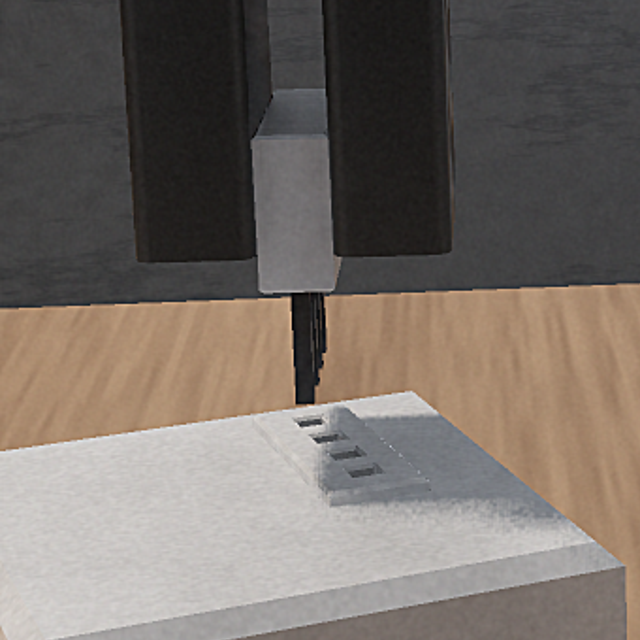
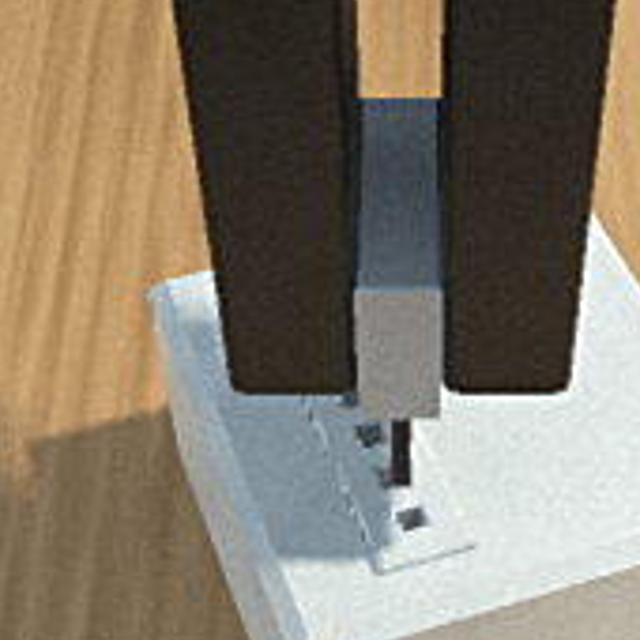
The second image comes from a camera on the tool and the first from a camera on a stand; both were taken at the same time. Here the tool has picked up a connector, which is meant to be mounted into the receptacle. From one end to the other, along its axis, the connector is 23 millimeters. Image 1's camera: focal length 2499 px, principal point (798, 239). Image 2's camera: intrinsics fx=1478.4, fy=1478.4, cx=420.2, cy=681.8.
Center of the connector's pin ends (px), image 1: (312, 375)
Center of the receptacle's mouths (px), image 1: (337, 444)
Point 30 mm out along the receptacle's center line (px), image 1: (320, 105)
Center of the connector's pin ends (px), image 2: (402, 412)
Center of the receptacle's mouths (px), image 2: (381, 454)
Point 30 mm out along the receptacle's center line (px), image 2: (373, 172)
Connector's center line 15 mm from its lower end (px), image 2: (400, 276)
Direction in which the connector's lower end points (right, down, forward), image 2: [0.00, 0.54, 0.84]
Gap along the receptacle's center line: 6.1 mm
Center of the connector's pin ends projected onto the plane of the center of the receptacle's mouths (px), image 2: (403, 460)
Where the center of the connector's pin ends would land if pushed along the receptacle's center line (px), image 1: (315, 442)
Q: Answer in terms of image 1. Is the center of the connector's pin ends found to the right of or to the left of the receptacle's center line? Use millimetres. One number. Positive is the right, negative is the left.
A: -1.9
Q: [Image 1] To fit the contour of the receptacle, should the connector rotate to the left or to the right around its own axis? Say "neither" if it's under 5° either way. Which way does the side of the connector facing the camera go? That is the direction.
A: Right
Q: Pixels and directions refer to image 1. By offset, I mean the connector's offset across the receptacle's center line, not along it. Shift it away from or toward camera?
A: Toward
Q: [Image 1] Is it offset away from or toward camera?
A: Away
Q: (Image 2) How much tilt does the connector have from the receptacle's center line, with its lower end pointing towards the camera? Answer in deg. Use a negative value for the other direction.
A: 0
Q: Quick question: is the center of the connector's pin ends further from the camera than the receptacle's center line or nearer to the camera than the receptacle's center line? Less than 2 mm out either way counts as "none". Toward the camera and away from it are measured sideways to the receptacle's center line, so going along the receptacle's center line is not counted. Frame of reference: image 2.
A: none
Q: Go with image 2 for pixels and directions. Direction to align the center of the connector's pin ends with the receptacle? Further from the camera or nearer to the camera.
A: Further
